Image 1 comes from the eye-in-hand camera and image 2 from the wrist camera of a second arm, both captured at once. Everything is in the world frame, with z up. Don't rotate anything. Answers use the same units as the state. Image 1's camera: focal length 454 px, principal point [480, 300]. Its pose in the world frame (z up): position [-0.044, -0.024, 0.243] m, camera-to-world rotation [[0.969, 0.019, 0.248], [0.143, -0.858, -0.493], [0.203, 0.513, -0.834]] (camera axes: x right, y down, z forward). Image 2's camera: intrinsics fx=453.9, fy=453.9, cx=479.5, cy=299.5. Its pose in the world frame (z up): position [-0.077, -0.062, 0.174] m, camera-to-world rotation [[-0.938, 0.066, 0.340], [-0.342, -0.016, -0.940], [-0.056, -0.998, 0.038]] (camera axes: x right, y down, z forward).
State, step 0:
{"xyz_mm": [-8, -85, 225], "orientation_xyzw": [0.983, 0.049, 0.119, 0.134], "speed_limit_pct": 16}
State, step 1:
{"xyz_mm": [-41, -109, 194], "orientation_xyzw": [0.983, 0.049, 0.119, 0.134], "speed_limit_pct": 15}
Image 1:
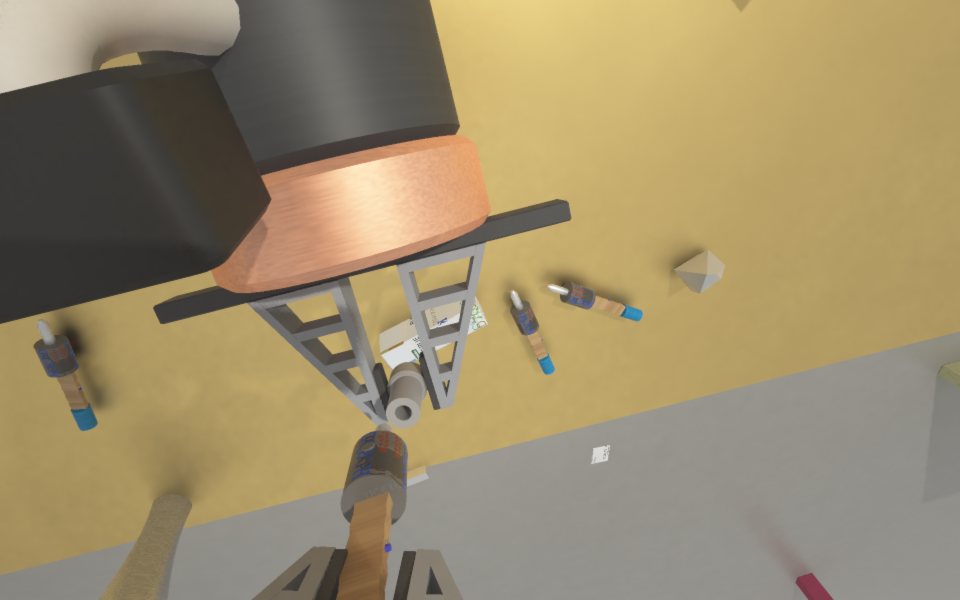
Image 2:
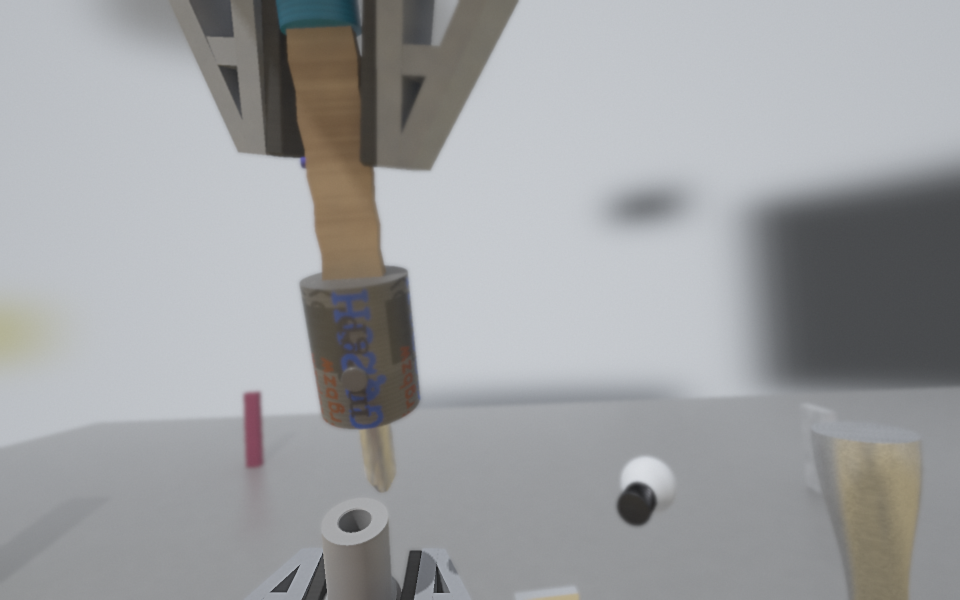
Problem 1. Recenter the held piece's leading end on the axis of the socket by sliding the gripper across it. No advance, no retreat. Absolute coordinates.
[-36, -108, 194]

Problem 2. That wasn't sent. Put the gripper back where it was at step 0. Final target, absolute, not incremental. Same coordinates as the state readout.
[-8, -85, 225]
